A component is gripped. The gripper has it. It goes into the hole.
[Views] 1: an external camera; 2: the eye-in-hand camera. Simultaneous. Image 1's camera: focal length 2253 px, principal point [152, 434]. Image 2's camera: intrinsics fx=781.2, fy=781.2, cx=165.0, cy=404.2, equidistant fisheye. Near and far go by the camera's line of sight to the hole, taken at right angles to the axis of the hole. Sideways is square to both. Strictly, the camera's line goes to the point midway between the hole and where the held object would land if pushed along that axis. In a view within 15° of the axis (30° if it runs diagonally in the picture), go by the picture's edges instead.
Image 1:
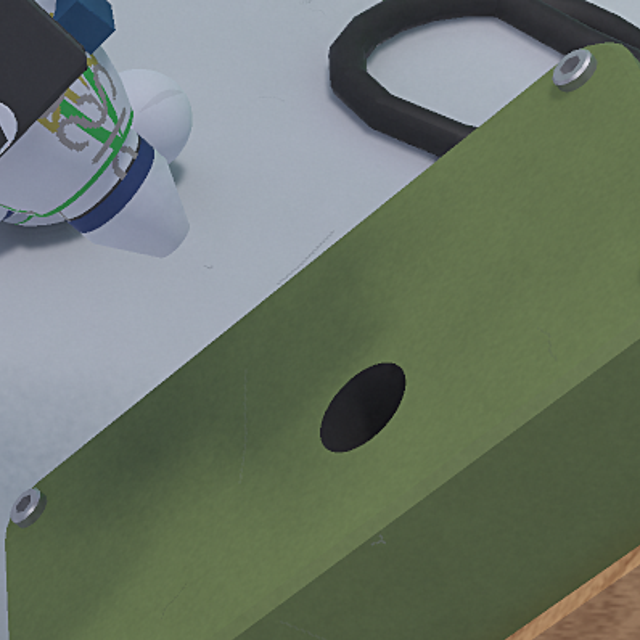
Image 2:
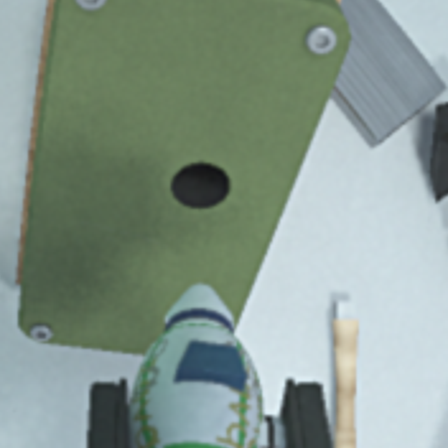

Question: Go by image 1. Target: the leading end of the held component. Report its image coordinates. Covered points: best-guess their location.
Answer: [173, 239]
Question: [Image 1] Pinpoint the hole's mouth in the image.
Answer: [362, 407]
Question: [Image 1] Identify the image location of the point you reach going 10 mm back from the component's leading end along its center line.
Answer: [97, 173]
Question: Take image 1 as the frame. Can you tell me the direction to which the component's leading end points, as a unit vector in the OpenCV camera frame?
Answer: [0.70, 0.58, 0.42]
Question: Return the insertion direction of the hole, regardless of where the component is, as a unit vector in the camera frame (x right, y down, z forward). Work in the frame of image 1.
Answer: [0.68, 0.57, 0.47]
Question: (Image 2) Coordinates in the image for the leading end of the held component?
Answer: [200, 293]
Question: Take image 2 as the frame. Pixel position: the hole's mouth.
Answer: [200, 186]
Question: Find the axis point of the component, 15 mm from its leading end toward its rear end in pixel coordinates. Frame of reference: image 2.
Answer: [197, 369]
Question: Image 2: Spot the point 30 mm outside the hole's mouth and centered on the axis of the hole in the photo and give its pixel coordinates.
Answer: [208, 304]
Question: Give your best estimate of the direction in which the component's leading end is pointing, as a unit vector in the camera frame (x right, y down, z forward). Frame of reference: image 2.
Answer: [0.05, -0.82, 0.57]
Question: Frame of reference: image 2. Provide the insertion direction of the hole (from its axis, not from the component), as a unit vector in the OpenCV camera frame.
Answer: [-0.01, -0.80, 0.59]
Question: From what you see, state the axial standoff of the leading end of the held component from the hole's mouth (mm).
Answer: 27.2 mm
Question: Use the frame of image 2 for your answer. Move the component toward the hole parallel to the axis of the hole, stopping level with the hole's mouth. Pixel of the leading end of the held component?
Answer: [194, 187]
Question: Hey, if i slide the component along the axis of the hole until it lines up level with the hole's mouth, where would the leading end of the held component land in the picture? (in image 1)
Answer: [356, 404]
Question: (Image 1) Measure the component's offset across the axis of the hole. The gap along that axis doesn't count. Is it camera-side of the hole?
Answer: No.
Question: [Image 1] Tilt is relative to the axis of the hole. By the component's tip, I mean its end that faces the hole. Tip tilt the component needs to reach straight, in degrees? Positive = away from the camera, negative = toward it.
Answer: +4°
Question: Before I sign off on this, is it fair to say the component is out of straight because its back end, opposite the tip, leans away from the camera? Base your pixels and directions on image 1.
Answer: Yes
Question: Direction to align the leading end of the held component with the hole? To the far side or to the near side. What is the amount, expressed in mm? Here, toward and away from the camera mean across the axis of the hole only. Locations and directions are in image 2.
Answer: Near side, 0.3 mm
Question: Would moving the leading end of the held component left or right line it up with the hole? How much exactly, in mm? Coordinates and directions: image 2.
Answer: Right, 1.2 mm
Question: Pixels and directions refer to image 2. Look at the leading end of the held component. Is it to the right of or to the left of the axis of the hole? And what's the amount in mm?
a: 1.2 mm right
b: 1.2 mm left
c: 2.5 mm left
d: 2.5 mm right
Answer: b
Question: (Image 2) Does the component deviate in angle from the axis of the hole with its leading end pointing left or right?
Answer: Right
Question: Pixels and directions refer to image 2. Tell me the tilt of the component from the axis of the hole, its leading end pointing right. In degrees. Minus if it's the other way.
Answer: +4
